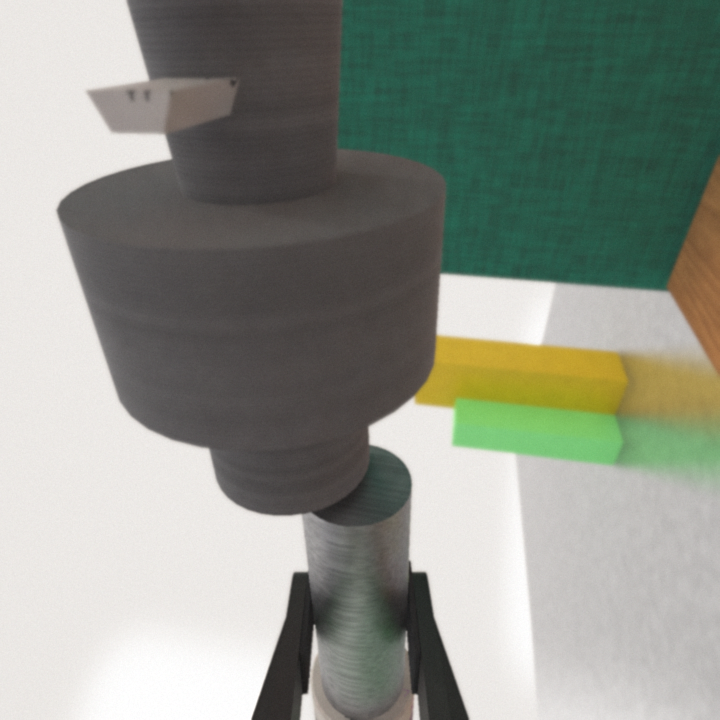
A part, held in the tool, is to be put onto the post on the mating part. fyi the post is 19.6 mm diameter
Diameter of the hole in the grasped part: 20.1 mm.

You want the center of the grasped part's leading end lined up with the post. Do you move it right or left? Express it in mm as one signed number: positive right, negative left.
10.4
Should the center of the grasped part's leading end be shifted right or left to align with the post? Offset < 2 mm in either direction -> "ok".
Right
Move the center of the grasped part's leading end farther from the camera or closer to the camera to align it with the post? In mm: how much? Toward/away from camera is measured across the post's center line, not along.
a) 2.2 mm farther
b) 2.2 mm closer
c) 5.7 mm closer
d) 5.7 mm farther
c
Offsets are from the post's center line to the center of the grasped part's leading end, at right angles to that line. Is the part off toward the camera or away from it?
away
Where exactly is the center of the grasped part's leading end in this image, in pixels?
(293, 457)
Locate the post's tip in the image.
(355, 481)
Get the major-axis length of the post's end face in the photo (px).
114
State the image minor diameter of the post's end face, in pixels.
83
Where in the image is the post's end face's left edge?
(298, 487)
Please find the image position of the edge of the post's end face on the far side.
(349, 443)
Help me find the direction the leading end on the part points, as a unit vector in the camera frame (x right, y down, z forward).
[0.02, 0.85, 0.53]
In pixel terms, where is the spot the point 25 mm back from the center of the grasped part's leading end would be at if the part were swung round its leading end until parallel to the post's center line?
(278, 335)
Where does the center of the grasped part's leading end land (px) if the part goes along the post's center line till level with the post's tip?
(294, 464)
